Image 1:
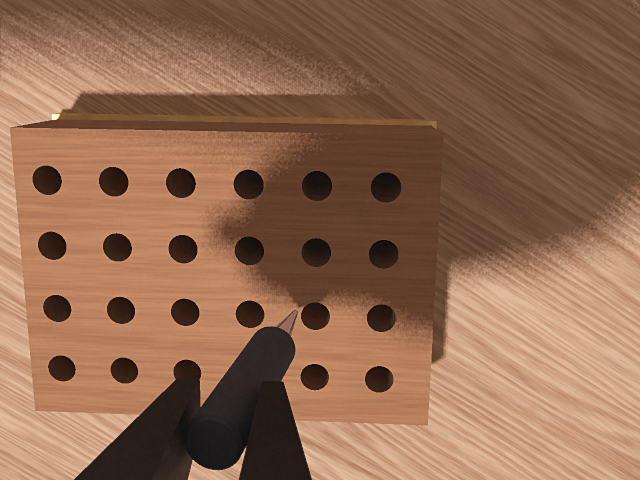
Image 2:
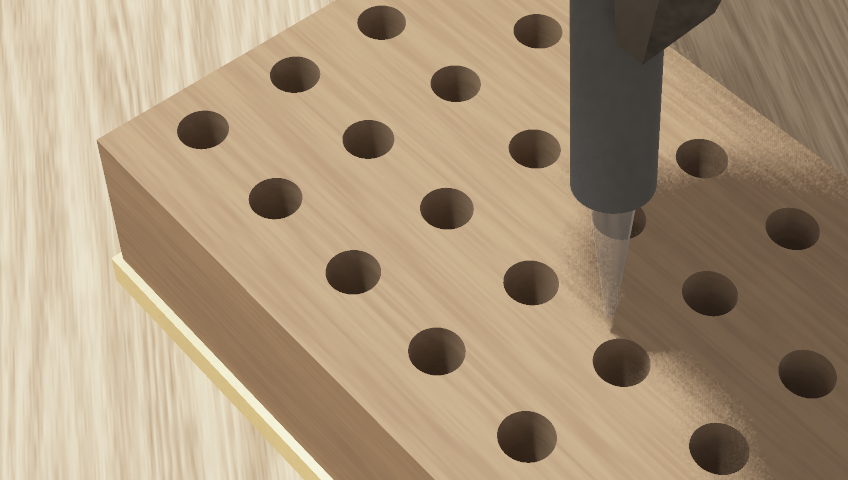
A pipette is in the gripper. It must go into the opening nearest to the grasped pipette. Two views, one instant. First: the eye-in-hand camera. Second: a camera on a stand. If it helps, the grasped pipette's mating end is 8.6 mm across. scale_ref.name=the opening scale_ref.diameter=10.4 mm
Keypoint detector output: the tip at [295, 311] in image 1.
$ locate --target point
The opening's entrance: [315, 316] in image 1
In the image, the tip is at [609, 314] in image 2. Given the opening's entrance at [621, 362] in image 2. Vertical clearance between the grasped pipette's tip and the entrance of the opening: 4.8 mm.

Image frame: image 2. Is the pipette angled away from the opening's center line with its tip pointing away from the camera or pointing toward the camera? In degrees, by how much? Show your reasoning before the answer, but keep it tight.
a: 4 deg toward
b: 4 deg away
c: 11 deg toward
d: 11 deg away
If it were straight, the pipette would be seen about 36° from end-on
It's seen about 40° from end-on
Its back end leans 40 - 36 = 4° away from the camera, so its tip points toward the camera
So: a
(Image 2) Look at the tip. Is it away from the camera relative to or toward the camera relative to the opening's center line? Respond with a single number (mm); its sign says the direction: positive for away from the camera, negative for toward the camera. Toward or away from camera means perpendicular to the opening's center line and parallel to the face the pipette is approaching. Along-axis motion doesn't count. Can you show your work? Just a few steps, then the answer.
Image 2: tip at [609, 314], opening at [621, 362]
Image 1: tip at [295, 311], opening at [315, 316]
Let g be the gap along the axis, d the offset away from image 2's camera, and s the offset to the right in image 2
s ≈ -3.7 mm
In image 2 it looks 8.0 mm out along the axis: 0.56 g + 0.83 d + 0.01 s = 8.0
In image 1 it looks -0.3 mm out along the axis: 0.34 g - 0.68 d - 0.65 s = -0.3
Solving: g = 4.9 mm, d = 6.4 mm
So: 6.4
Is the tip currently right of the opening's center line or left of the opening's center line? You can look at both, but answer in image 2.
Left
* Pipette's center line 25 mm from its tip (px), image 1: [279, 338]
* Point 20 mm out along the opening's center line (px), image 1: [311, 336]
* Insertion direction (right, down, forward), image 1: [0.05, -0.24, 0.97]
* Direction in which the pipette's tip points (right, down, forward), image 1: [0.18, -0.23, 0.96]
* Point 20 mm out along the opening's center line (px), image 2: [635, 297]
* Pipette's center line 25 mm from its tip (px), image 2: [612, 218]
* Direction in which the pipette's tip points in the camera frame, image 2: [0.07, 0.68, 0.73]
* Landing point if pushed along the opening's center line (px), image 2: [607, 329]
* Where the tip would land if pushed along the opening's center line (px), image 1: [296, 307]
